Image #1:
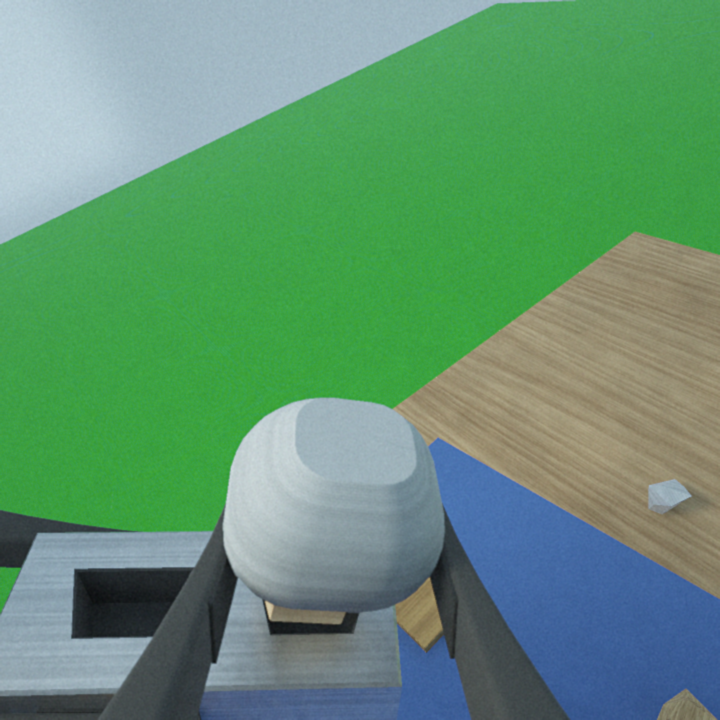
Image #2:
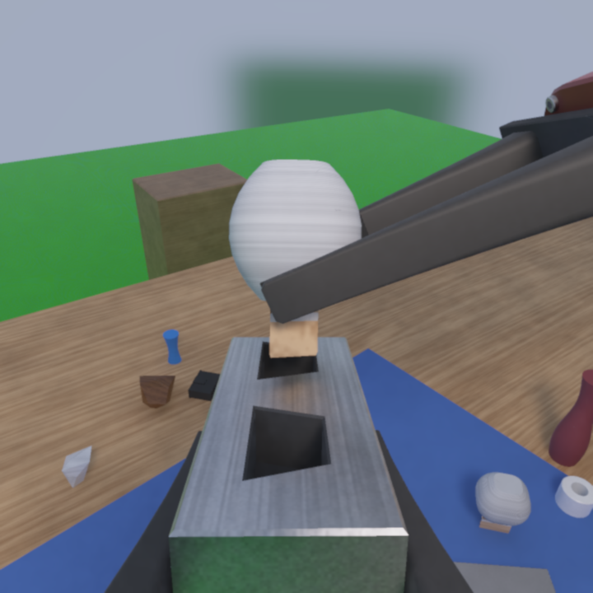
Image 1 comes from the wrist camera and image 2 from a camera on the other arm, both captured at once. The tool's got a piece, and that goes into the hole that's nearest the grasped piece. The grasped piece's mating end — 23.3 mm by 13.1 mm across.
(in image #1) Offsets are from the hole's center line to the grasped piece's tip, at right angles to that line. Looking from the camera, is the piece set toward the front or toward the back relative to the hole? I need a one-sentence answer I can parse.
It is set toward the front.

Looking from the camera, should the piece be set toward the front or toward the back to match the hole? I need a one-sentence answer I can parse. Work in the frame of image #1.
It should be set toward the back.

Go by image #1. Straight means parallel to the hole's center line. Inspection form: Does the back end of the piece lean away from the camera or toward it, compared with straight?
The back end leans 2° toward the camera.

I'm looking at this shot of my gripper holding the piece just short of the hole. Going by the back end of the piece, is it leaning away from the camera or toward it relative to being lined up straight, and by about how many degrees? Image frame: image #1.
Toward the camera, 2°

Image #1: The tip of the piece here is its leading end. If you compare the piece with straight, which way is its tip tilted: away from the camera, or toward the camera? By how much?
Away from the camera, 2 degrees

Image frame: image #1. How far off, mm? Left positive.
2 mm

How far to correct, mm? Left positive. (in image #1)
-2 mm

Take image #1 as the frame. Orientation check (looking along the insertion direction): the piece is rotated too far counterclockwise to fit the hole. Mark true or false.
True

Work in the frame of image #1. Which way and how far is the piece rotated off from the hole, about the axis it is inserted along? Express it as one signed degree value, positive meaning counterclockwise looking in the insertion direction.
+2°

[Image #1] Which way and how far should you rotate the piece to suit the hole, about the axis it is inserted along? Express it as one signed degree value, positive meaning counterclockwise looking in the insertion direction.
-2°

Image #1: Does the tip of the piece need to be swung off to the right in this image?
Yes.
